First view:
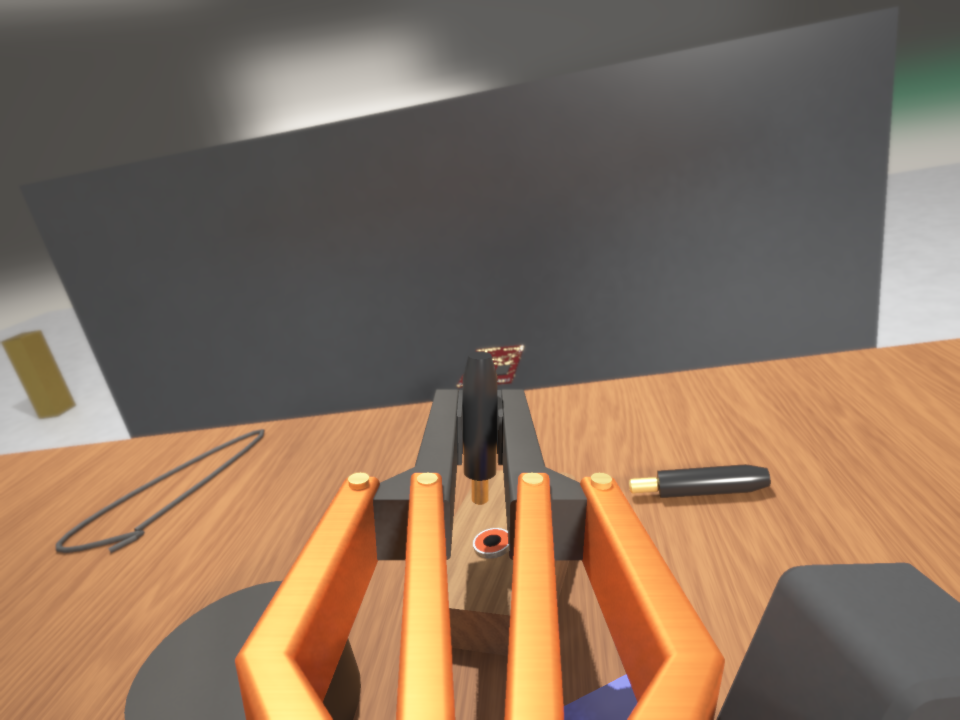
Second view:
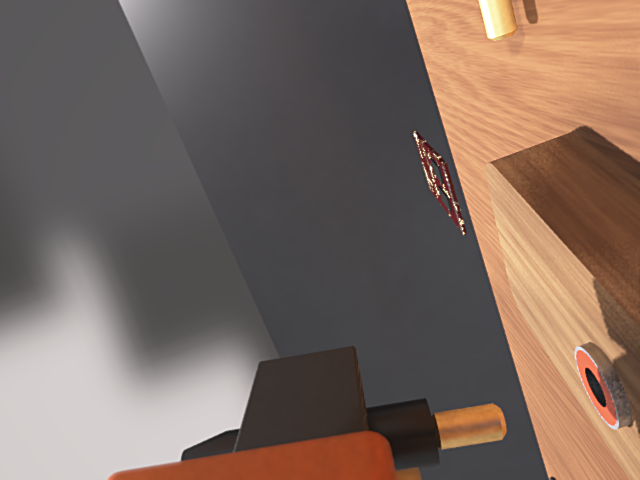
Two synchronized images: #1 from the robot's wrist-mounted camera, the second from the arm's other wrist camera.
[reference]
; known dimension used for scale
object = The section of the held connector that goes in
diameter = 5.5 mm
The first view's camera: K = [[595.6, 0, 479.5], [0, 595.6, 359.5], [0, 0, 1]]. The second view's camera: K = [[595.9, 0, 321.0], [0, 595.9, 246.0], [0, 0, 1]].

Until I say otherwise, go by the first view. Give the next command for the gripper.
Swing the held connector's tail end 10.2° to the left, pivoting on its leading end. Move the held connector 1 mm to the right and 2 mm nearer to the camera. Then push it straight in.
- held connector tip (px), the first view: (480,501)
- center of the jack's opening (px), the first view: (492,540)
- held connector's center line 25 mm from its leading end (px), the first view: (480,432)
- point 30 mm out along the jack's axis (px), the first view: (475,462)
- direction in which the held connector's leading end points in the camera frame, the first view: [0.00, 0.94, 0.35]
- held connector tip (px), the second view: (502,420)
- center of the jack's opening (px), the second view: (595,387)
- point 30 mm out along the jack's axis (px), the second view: (406,450)
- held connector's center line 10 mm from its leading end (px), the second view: (438,431)
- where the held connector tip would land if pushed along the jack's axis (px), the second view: (593,390)
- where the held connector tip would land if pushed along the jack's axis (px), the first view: (487,538)
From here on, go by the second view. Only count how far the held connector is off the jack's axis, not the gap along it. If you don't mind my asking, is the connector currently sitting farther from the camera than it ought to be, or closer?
farther
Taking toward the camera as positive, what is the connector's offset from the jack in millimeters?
-2 mm
